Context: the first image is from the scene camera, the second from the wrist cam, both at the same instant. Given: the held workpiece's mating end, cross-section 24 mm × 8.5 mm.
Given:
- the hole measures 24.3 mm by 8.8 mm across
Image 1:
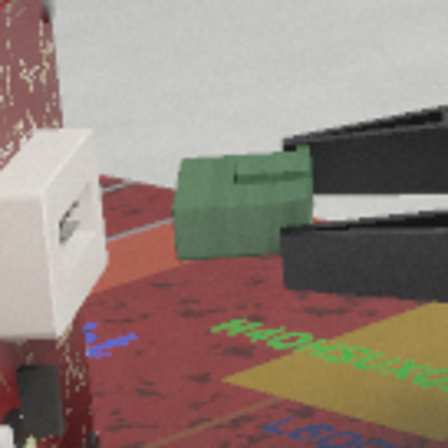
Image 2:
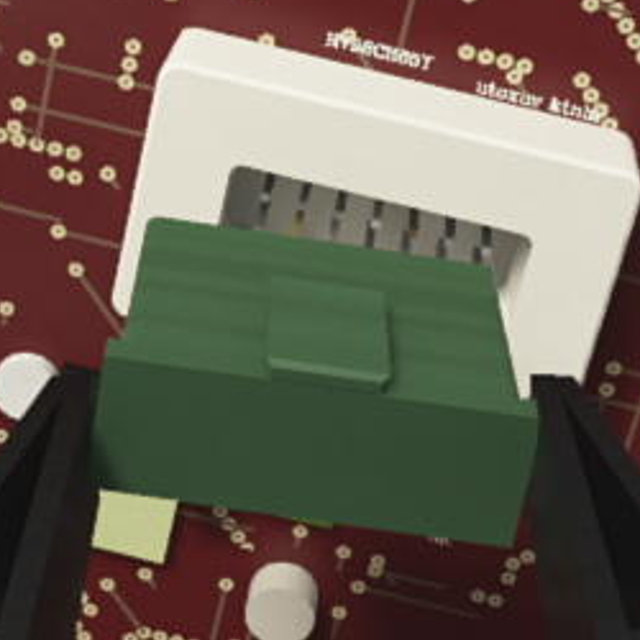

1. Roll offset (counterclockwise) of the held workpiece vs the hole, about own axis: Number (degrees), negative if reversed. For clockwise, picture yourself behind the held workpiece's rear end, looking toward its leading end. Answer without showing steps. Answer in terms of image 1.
3.2
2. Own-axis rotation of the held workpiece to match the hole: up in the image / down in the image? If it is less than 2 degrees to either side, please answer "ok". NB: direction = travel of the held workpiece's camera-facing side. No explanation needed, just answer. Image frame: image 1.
Up
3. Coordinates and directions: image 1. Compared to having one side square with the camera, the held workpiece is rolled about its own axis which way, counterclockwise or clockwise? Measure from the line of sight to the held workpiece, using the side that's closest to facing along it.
Counterclockwise
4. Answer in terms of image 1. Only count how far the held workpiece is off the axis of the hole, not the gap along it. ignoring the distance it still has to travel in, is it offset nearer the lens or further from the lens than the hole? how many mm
nearer the lens, 4.7 mm
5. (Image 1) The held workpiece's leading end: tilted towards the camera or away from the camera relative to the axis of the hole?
Towards
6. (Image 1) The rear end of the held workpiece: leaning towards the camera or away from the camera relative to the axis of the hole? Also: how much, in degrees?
Away, 5.5 degrees
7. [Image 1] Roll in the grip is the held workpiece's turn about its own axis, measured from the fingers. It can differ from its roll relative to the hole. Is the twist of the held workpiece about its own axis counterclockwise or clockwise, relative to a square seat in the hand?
Clockwise
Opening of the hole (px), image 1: (77, 229)
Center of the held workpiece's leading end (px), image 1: (178, 208)
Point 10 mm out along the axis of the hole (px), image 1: (142, 226)
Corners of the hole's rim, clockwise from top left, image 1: (89, 180), (95, 235), (64, 281), (57, 223)
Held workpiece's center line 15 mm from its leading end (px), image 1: (280, 202)
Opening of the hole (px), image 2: (370, 249)
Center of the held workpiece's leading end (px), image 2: (312, 293)
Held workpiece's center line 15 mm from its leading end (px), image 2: (312, 412)
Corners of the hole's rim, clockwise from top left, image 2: (231, 162), (535, 237), (506, 334), (209, 261)
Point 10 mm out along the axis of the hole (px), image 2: (361, 307)
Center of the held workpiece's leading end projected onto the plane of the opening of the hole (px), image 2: (332, 198)
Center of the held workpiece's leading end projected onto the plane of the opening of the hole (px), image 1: (69, 213)
